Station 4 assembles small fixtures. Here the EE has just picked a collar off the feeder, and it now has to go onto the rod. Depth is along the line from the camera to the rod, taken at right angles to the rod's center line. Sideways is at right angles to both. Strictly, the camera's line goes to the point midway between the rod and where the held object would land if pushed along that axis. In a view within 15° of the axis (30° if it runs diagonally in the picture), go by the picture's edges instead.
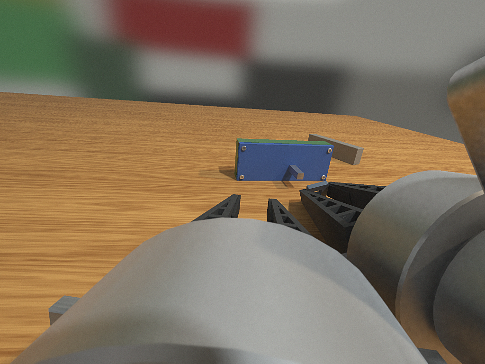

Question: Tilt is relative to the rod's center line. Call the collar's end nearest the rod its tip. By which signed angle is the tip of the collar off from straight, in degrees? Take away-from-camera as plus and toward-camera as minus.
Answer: -17°
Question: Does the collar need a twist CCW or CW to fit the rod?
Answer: It needs a 16° twist CW.
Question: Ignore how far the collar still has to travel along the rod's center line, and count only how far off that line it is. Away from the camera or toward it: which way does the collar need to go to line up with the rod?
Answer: toward
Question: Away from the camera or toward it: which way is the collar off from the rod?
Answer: away
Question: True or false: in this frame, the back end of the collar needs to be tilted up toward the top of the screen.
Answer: True
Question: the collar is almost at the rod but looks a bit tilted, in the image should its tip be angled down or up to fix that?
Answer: its tip should be angled down.
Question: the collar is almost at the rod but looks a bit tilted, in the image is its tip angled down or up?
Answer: its tip is angled up.
